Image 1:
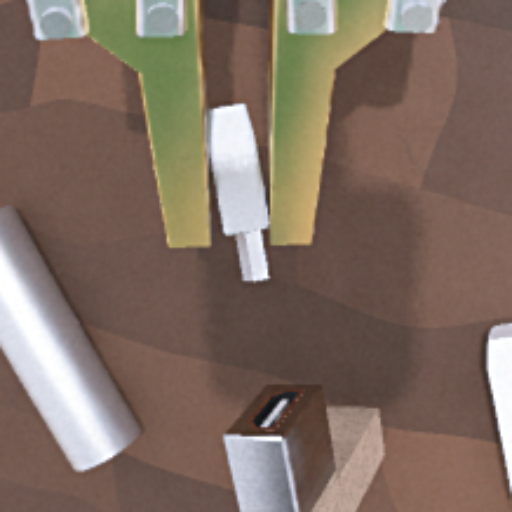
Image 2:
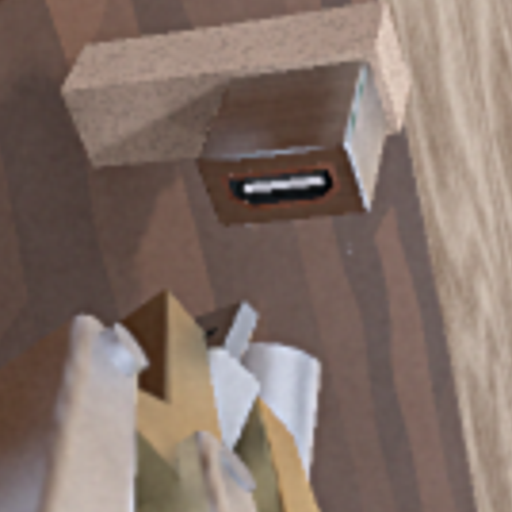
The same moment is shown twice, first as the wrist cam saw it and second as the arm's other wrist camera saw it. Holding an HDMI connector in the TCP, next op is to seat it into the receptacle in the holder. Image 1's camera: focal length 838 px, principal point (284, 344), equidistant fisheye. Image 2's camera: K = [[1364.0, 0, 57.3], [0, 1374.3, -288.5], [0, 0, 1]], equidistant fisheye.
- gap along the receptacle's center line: 25.5 mm
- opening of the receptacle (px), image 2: (282, 188)

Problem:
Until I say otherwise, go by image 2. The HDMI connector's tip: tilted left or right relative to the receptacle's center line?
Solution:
right
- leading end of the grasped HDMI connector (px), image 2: (216, 323)
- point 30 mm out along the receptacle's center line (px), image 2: (233, 347)

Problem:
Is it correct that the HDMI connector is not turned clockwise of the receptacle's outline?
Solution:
Yes

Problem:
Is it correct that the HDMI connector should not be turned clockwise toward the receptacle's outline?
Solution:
No
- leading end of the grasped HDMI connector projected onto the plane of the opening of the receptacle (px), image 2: (259, 191)
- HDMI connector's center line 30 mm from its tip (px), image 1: (228, 113)

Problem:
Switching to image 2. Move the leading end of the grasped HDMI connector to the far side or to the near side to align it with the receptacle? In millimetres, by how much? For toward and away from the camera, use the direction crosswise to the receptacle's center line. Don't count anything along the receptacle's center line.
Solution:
near side, 1.7 mm
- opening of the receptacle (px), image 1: (274, 409)
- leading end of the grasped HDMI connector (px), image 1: (256, 275)
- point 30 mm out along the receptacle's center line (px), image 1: (245, 258)

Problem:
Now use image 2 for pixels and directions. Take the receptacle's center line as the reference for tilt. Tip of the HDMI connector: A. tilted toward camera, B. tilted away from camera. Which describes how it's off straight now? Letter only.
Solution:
A

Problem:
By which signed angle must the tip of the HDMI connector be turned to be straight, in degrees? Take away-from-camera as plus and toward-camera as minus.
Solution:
+6.2°
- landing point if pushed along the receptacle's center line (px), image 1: (280, 401)

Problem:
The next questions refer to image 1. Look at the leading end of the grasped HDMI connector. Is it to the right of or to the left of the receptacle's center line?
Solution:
right

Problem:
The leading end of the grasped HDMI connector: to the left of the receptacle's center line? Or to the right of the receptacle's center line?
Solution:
right
